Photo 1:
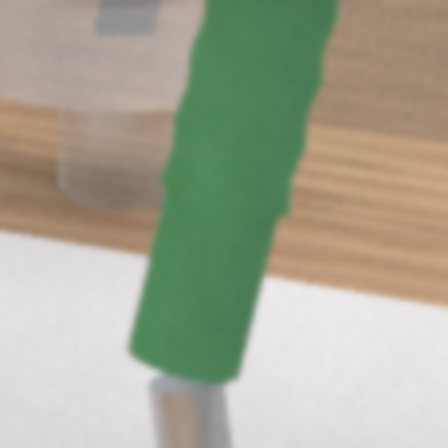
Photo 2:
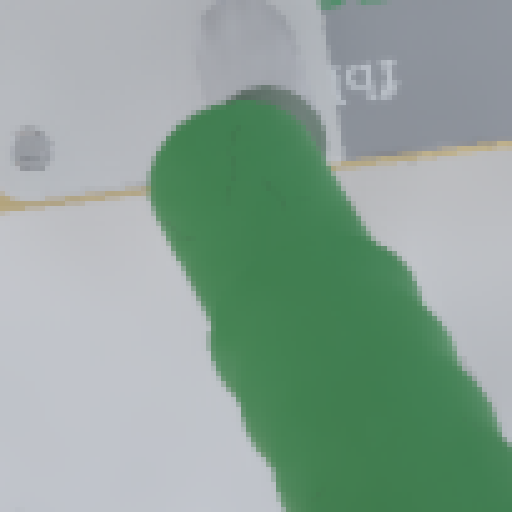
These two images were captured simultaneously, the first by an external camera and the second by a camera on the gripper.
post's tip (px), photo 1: (185, 380)
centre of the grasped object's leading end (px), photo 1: (182, 364)
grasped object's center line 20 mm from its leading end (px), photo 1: (219, 213)
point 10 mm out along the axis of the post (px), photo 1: (175, 304)
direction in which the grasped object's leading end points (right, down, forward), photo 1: [-0.23, 0.96, 0.14]
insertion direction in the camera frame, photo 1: [0.14, 0.98, 0.17]
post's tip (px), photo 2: (268, 144)
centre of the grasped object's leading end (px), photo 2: (234, 177)
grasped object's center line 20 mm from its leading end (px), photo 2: (308, 311)
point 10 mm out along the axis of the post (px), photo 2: (276, 175)
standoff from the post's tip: 3.3 mm
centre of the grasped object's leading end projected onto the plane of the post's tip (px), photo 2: (232, 167)
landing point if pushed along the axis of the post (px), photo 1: (186, 389)
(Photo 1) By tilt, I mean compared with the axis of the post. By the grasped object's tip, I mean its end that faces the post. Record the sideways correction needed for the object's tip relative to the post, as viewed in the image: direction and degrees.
Right, 21°
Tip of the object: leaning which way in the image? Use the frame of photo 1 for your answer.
Left
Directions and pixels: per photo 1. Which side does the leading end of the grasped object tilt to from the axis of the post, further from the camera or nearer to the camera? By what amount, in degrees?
nearer, 2°
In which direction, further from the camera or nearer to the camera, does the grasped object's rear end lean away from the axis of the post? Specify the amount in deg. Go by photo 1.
further, 2°
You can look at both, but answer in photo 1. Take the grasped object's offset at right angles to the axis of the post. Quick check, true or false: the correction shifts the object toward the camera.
False
